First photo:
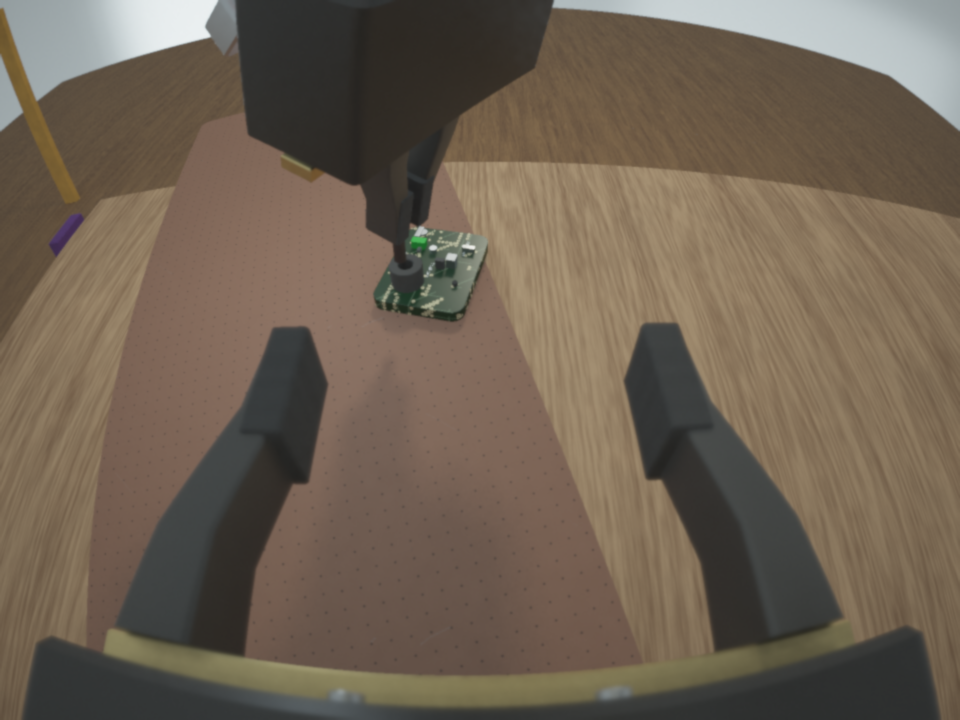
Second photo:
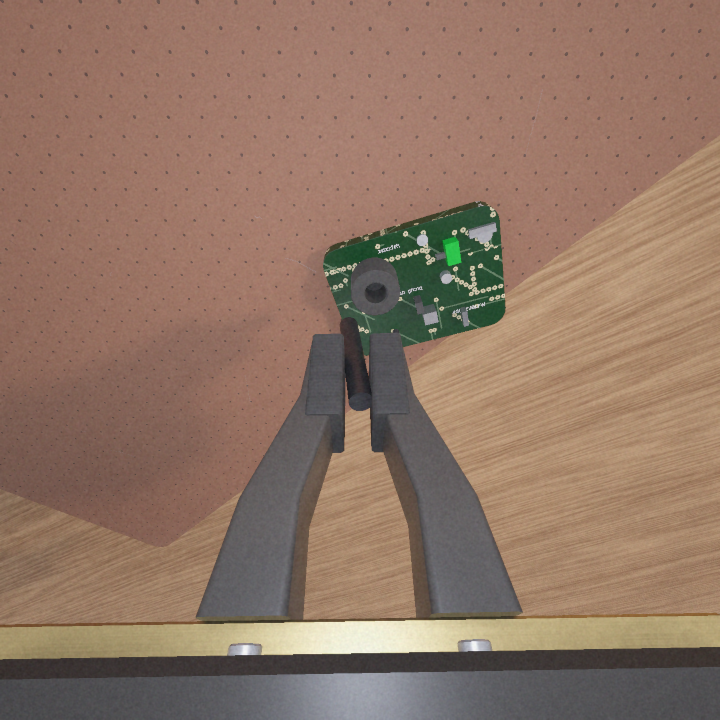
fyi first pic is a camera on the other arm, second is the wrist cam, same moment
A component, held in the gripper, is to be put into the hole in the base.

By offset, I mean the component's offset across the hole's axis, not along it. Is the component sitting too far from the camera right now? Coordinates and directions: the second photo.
Yes
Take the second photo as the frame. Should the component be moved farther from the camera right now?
No
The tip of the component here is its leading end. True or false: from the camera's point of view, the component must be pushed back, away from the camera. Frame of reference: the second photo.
False
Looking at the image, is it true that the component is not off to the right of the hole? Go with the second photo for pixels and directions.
Yes
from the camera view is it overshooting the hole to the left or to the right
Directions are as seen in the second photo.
to the left
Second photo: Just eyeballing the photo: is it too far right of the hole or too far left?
It's too far left.
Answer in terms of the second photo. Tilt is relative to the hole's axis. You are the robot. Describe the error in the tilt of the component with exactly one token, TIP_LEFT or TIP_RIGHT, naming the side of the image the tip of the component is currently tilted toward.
TIP_LEFT
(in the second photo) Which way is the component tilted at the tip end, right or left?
Left
